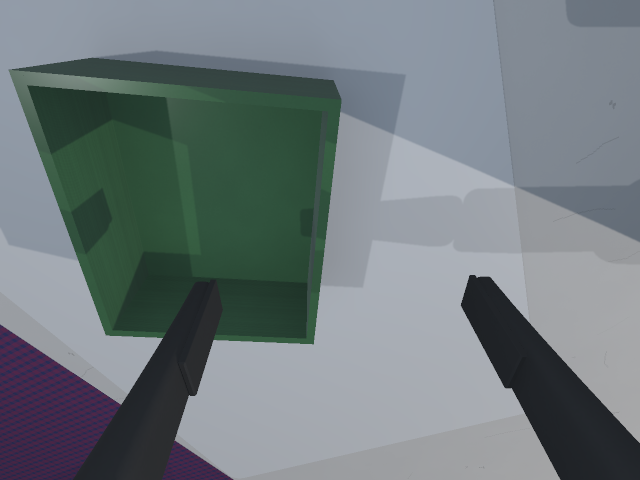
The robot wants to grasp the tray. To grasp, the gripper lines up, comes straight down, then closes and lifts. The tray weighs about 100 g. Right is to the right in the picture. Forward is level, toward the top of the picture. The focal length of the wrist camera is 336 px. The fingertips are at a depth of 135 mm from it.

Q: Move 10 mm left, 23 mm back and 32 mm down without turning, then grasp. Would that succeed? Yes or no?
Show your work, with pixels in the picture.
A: Open fingertips: (221, 286) and (410, 283)
Their height above the table: 29 mm
Way in: clear.
The fingers overlap it by 18 mm from their tips.
Width at the pads: 4 mm
Once gripped, the pads press on it head-on.
Weight: about 100 g
Center of mass: (216, 208), 60 mm horizontally from the middle of where it's gripped
The pads can hold that.
Answer: Yes

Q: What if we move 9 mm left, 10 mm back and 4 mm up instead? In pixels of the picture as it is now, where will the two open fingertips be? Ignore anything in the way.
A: (200, 320) and (442, 316)

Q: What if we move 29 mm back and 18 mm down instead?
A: (237, 315) and (436, 311)

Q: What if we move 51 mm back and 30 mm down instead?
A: (246, 327) and (423, 324)

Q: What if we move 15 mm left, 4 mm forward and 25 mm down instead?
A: (198, 251) and (413, 247)
